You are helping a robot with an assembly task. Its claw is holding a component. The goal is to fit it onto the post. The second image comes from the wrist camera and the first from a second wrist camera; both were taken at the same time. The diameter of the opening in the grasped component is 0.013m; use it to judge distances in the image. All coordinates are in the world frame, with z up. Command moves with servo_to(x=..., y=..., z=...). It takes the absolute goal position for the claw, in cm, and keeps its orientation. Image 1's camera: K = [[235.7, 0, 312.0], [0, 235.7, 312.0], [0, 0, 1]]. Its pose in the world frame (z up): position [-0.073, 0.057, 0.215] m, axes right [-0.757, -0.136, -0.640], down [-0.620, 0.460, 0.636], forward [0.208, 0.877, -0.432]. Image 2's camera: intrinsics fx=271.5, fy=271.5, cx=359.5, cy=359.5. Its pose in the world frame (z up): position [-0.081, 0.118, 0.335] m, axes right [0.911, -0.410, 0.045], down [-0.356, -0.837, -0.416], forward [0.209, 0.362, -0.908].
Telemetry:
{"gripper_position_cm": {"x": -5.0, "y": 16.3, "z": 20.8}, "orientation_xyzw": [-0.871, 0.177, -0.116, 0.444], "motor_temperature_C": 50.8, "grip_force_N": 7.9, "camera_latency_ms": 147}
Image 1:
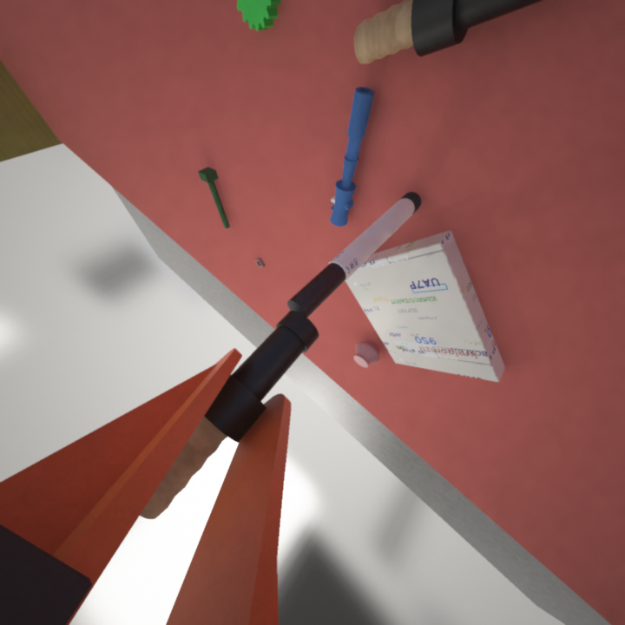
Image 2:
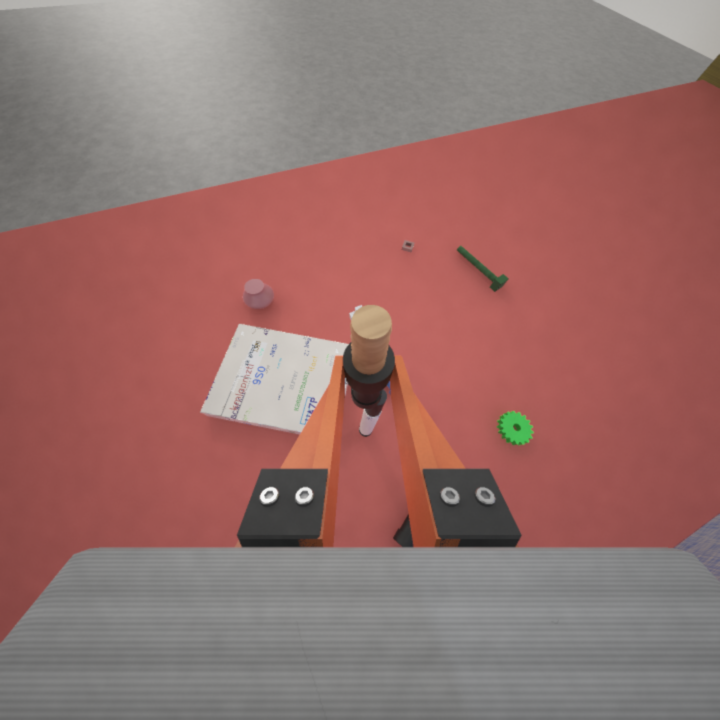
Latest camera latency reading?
147 ms
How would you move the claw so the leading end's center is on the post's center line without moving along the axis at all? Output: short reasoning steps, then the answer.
Now at {"x": -5.0, "y": 16.3, "z": 20.8}
Move by {"x": 0.7, "y": -0.3, "z": 0.0}
x: -5.0 + 0.7 = -4.3
y: 16.3 - 0.3 = 16.0
z: 20.8 + 0.0 = 20.8
=> servo_to(x=-4.3, y=16.0, z=20.8)
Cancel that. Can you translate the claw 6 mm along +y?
servo_to(x=-5.0, y=16.9, z=20.8)
